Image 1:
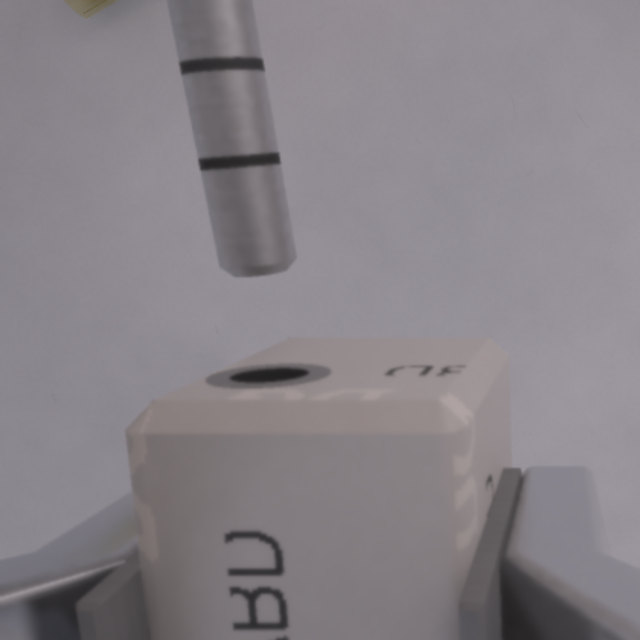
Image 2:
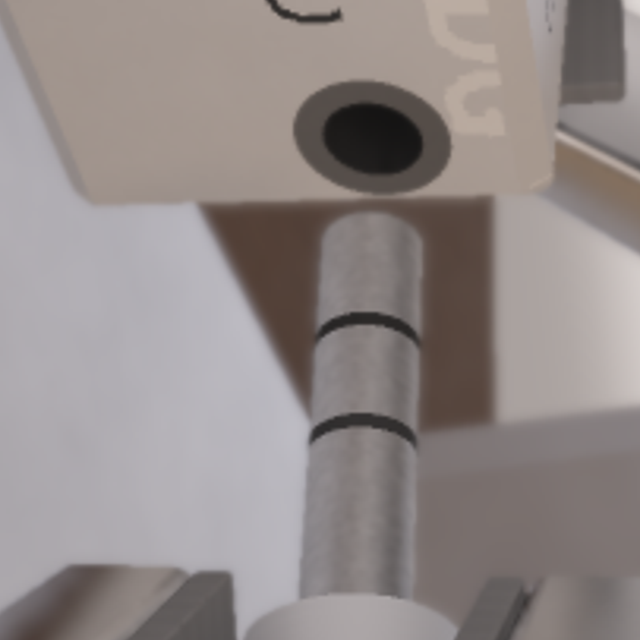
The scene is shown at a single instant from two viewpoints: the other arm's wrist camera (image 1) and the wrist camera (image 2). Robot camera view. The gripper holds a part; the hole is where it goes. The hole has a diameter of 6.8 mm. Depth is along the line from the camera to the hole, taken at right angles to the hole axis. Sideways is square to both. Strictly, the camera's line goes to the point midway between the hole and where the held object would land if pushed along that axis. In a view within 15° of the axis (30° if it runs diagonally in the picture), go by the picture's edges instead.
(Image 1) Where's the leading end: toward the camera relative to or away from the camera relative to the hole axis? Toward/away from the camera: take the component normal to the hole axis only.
Toward
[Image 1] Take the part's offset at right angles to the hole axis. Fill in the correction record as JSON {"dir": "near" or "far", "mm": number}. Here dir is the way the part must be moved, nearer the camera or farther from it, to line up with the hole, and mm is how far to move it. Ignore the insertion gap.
{"dir": "far", "mm": 1.3}
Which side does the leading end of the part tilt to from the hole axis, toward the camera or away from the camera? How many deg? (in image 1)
2° away
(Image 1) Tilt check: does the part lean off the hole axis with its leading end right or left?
Right
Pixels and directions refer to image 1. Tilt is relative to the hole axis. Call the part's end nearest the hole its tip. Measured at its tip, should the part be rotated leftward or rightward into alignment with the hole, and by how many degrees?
Leftward, 6°
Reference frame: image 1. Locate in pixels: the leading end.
(260,272)
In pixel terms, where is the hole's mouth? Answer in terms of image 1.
(269,375)
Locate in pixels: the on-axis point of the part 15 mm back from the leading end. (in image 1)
(227,93)
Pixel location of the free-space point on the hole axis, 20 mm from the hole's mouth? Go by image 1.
(251,148)
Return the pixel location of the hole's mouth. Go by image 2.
(373,139)
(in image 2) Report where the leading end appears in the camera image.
(373,232)
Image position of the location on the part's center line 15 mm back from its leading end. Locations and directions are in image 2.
(364,422)
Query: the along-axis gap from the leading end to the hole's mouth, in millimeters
9.4
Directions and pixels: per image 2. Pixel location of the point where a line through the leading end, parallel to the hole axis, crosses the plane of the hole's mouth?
(389,134)
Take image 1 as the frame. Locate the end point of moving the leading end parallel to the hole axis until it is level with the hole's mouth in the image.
(269,378)
